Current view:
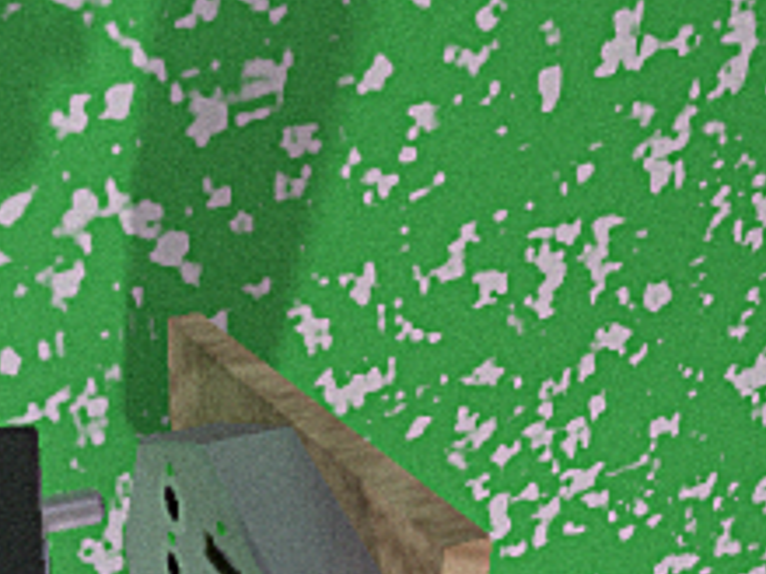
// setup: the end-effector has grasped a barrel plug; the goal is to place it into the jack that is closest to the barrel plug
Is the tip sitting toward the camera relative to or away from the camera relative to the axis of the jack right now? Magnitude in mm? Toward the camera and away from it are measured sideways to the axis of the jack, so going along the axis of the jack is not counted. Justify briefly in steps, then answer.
Tip at (100, 503), jack at (171, 502)
Gap along the axis ≈ 11.4 mm
Pushed straight in, it lands at (171, 488)
Its miss has a component of 3.0 px toward the camera
Scale that way ≈ 2.11 px/mm
Offset = 3.0 / 2.11 = 1.4 mm
Answer: toward, 1.4 mm
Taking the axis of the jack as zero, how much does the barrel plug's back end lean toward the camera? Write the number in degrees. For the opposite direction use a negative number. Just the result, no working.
+1
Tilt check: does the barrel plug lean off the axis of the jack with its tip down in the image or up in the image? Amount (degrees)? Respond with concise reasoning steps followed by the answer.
Tip at (100, 503)
10 mm back along its center line: (36, 516)
If it were straight, that would be at (36, 517)
The difference has a component of 1.2 px up in the image
At about 6.85 px/mm, that's 1.2 / 6.85 = 0.2 mm
Its back end leans asin(0.2 / 10) = 1° that way, so its tip points down in the image
Answer: down, 1°
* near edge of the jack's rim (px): (177, 501)
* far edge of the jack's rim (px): (166, 503)
